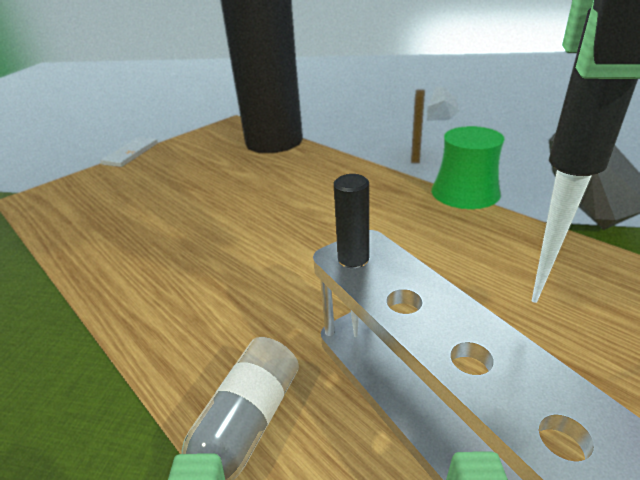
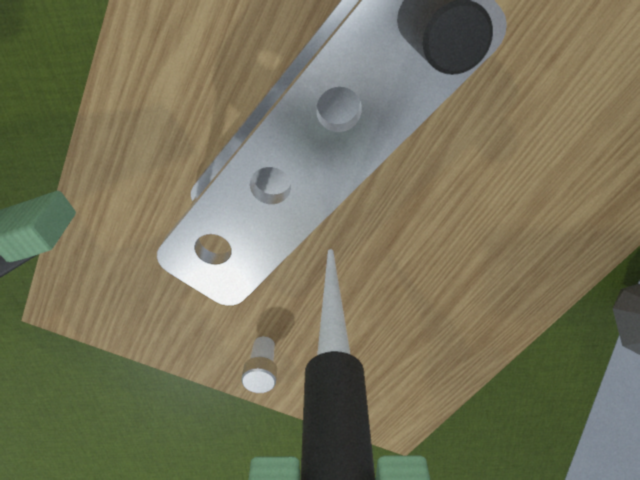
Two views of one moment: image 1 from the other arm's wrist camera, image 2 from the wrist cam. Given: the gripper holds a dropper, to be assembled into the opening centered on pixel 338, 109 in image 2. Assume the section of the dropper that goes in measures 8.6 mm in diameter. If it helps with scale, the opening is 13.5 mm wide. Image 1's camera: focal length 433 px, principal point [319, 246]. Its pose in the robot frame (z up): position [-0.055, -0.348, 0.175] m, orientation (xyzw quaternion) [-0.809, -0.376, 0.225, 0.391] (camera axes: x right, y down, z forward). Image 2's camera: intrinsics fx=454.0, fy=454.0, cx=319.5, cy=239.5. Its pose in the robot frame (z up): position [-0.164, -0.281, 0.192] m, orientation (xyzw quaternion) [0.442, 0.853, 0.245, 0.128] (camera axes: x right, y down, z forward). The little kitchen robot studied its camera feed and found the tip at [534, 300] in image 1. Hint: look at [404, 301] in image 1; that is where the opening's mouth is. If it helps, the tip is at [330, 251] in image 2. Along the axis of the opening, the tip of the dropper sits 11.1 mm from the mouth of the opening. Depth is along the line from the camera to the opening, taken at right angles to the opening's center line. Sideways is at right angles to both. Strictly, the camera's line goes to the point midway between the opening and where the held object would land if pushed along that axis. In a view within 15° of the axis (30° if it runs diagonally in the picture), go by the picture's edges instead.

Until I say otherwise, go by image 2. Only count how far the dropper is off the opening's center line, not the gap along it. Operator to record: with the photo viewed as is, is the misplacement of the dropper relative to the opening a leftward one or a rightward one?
Leftward
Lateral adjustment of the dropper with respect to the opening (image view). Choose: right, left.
Right
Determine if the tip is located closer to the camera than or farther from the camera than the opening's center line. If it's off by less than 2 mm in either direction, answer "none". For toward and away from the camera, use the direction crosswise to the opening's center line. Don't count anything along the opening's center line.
Farther
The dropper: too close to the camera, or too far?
Too far
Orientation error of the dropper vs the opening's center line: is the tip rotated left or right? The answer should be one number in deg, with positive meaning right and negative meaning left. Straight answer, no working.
0
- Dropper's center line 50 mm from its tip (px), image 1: [576, 165]
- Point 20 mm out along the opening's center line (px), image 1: [406, 260]
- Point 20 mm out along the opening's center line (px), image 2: [341, 132]
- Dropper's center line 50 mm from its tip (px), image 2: [334, 369]
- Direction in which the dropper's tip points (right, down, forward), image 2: [0.00, -0.53, 0.85]
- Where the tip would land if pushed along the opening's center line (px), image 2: [330, 233]
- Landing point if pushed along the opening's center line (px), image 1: [527, 323]
